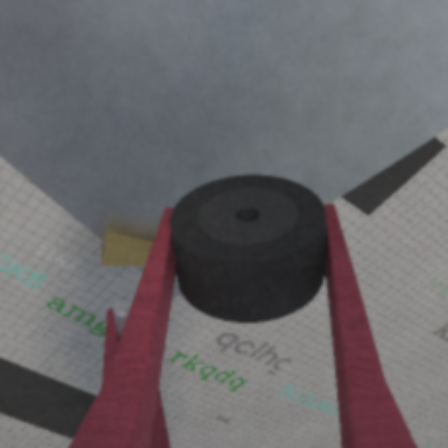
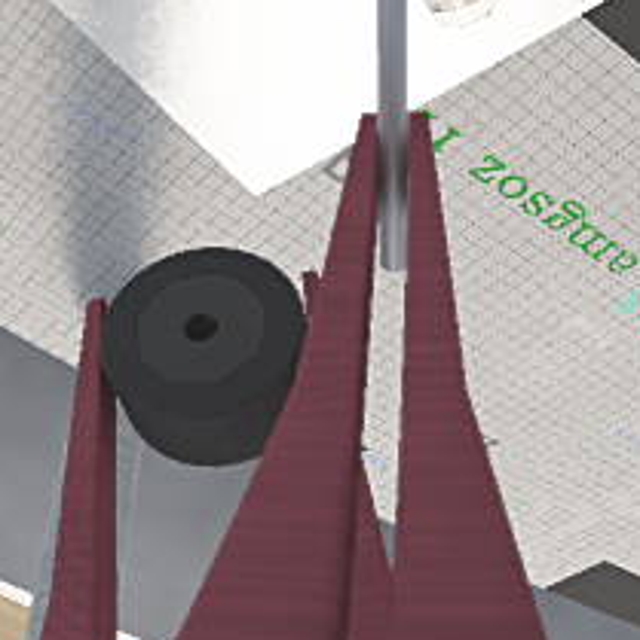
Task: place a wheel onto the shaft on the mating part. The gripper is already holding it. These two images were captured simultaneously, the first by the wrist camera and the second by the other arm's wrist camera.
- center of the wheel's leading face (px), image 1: (251, 275)
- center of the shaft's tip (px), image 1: (122, 306)
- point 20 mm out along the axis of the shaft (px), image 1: (114, 264)
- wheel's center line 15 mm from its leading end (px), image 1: (248, 228)
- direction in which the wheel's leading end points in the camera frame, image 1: [0.09, 0.84, 0.53]
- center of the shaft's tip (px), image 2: (394, 267)
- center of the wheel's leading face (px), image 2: (200, 327)
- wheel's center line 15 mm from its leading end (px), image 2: (215, 369)
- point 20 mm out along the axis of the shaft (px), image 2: (393, 354)
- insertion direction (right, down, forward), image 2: [-0.05, -0.89, -0.45]
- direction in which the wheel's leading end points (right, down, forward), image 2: [-0.13, -0.72, -0.68]
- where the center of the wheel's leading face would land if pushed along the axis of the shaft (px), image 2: (193, 271)
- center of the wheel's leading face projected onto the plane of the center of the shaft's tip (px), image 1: (248, 301)
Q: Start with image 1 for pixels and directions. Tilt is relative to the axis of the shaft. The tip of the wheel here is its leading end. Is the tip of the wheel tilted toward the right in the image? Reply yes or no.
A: yes
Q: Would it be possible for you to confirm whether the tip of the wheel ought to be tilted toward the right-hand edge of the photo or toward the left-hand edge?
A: It ought to be tilted toward the left-hand edge.
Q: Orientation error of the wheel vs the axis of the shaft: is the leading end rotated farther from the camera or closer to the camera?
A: closer
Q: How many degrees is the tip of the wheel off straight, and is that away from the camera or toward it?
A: 17°, toward the camera
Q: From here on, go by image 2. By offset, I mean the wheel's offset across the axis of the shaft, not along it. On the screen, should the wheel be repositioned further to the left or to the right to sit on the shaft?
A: It should be repositioned further to the right.
